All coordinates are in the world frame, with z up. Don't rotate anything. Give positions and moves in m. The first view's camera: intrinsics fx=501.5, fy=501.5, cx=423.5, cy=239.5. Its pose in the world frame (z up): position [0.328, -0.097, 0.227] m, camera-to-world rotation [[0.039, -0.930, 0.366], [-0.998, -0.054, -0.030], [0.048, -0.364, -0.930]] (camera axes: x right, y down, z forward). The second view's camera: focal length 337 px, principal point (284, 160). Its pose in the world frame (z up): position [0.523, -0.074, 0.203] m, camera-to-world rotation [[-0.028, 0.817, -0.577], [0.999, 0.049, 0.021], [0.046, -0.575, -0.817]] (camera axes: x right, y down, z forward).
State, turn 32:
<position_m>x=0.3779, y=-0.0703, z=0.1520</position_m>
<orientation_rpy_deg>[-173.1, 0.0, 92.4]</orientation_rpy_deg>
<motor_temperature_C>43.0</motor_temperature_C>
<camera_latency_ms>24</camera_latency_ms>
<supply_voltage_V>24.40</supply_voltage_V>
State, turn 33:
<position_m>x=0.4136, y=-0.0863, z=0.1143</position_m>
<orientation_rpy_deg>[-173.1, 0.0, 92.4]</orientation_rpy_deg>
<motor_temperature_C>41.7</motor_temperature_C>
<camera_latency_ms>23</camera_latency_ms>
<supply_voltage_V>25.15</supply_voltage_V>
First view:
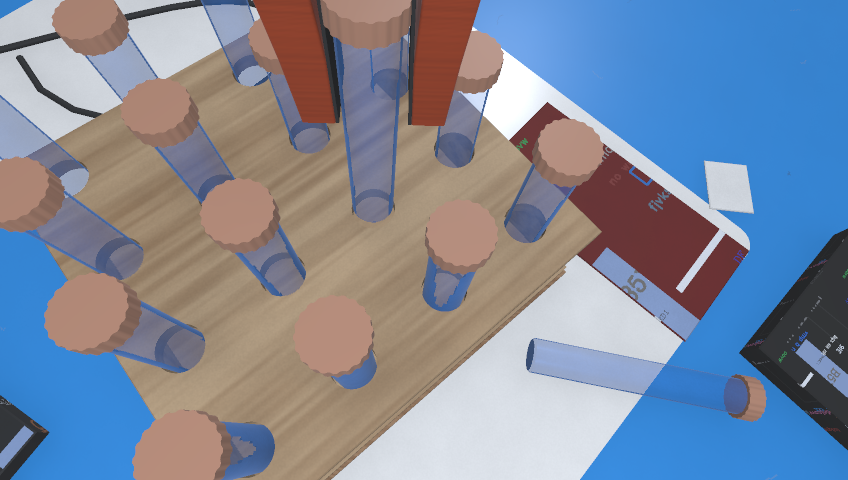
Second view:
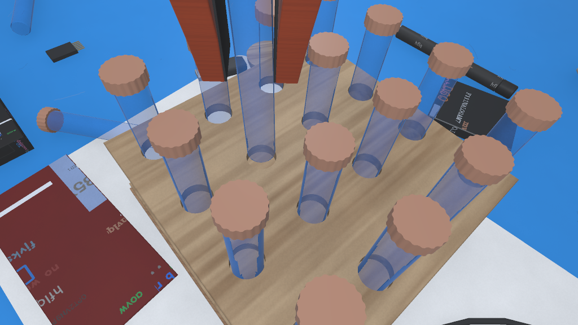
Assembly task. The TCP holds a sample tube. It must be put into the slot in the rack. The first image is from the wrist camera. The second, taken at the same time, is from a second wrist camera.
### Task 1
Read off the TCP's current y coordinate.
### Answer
-0.0863

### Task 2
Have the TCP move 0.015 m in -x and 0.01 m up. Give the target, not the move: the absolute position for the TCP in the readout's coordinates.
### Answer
x=0.3986, y=-0.0863, z=0.1243

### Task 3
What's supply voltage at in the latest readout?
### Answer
25.15 V

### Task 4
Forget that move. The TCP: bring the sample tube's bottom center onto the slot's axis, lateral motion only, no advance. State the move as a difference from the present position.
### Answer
x=0.0003, y=0.0000, z=0.0000
